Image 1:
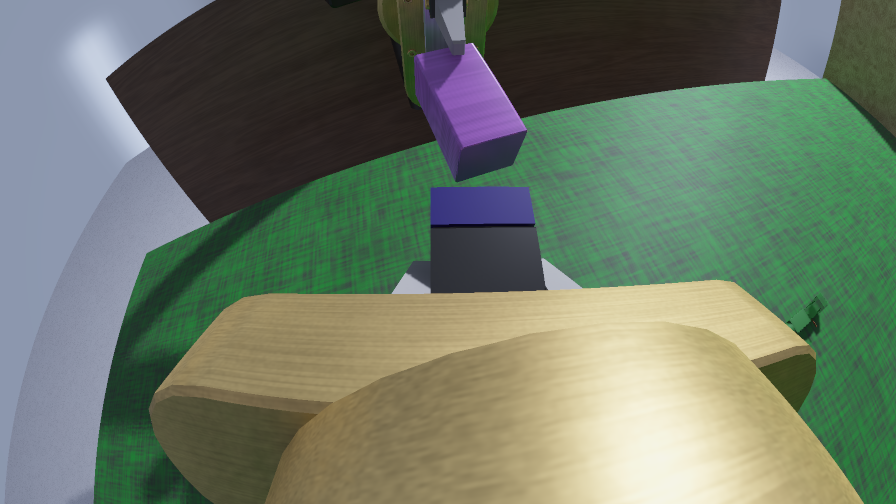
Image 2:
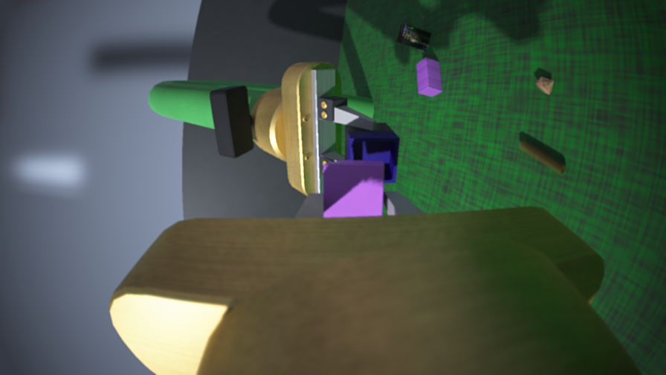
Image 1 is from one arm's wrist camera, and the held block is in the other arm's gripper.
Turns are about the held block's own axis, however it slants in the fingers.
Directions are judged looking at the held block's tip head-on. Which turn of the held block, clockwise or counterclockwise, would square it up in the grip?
Clockwise
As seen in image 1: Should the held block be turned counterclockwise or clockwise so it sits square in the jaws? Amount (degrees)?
Clockwise, 2°
